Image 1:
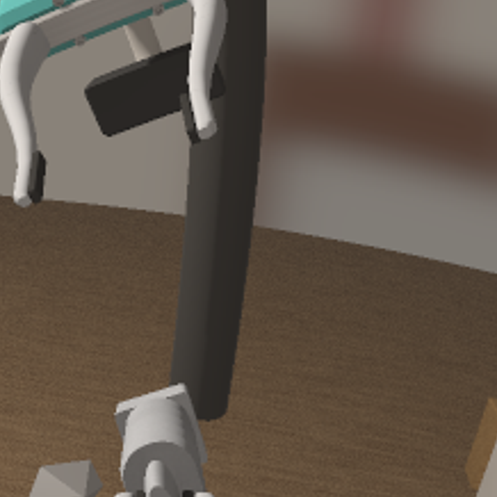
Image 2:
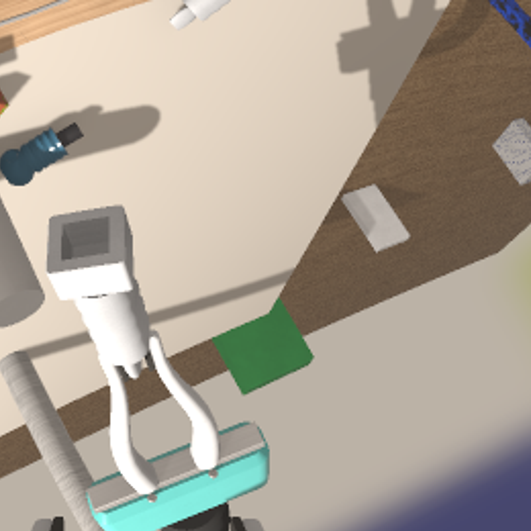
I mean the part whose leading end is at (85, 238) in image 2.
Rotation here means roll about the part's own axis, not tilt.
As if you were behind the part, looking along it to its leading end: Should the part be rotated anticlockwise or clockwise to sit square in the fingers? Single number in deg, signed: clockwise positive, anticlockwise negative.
18

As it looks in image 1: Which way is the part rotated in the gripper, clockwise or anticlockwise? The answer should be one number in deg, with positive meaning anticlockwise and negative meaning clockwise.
18
